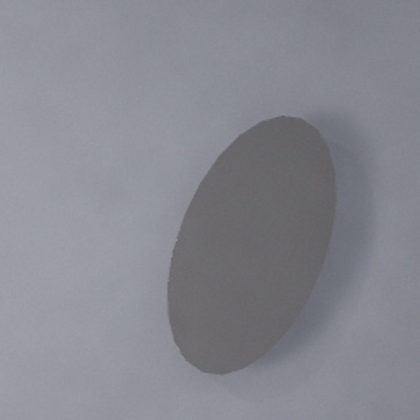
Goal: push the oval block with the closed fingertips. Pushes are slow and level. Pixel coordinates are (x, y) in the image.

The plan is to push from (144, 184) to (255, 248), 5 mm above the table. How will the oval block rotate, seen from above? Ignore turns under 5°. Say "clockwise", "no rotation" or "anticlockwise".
no rotation
